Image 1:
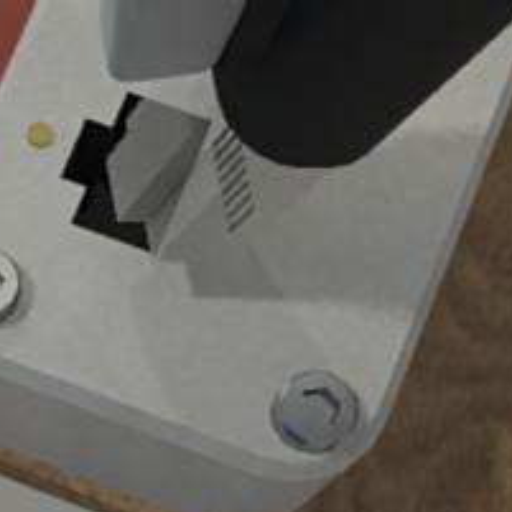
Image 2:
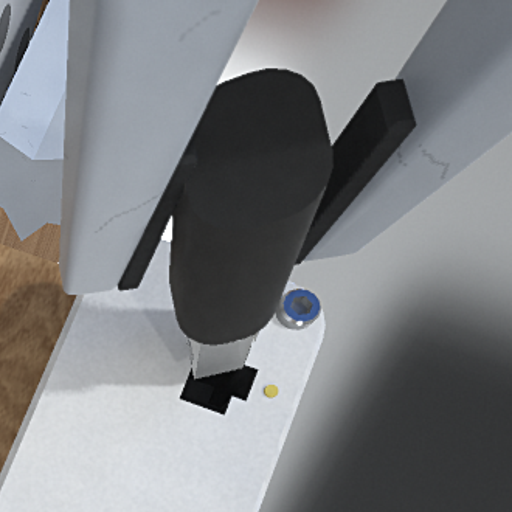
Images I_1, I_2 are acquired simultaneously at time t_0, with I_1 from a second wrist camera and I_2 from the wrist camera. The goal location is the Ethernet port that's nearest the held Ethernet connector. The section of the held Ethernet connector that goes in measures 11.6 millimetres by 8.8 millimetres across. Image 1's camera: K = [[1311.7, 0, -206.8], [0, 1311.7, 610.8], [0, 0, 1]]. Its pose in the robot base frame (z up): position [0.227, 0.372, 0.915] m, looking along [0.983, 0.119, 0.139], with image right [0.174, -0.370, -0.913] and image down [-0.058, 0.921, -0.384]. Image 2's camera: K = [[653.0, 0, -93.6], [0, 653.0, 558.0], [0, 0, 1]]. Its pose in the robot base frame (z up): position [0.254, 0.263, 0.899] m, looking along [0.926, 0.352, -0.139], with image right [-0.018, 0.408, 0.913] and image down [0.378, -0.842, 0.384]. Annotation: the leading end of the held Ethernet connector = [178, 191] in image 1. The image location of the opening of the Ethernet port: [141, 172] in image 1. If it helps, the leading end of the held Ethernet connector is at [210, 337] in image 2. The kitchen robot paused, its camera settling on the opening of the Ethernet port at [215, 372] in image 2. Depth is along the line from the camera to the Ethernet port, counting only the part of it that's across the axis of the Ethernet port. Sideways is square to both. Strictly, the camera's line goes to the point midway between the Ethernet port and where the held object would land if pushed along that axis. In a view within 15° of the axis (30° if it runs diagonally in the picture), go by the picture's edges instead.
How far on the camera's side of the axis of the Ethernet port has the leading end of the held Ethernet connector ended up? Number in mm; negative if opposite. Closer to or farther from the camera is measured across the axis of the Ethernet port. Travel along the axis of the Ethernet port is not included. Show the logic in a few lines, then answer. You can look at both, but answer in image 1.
Image 1: tip at [178, 191], Ethernet port at [141, 172]
Image 2: tip at [210, 337], Ethernet port at [215, 372]
Let g be the gap along the axis, d the offset away from image 1's camera, and s the offset to the right in image 1
s ≈ 3.1 mm
In image 1 it looks -0.6 mm out along the axis: 0.49 g + 0.87 d - 0.03 s = -0.6
In image 2 it looks 3.4 mm out along the axis: 0.52 g - 0.81 d - 0.28 s = 3.4
Solving: g = 3.9 mm, d = -2.8 mm
Final answer: +2.8

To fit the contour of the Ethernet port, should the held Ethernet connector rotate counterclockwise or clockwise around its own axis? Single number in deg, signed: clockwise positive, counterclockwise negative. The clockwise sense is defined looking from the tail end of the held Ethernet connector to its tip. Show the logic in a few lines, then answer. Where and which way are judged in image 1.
Across its tip, its midline runs from [164, 122] to [191, 262]
Matched to the Ethernet port, that would run from [201, 132] to [154, 253]
So it's rolled about 30° counterclockwise
Final answer: +30

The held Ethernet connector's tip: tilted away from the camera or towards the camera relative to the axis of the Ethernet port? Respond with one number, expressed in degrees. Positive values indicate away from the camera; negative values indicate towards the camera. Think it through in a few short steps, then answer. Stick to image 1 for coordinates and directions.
Tip at [178, 191]
20 mm back along its center line: [333, 18]
If it were straight, that would be at [247, 32]
The difference has a component of 48.3 px away from the camera
At about 15.29 px/mm, that's 48.3 / 15.29 = 3.2 mm
Its tail end leans asin(3.2 / 20) = 9° that way, so its tip points towards the camera
Final answer: -9

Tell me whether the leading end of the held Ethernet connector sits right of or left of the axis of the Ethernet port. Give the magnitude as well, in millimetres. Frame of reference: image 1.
Right, 3.1 mm

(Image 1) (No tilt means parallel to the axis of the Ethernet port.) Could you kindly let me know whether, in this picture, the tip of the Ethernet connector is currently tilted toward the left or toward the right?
The tip is tilted toward the left.

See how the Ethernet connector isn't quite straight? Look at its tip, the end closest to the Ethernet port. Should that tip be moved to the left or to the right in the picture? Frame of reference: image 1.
Right
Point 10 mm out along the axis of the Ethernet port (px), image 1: [167, 102]
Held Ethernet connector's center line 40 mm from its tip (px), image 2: [250, 159]
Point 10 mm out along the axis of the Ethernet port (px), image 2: [243, 340]
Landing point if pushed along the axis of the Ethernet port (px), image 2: [201, 350]
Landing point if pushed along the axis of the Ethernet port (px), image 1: [167, 215]
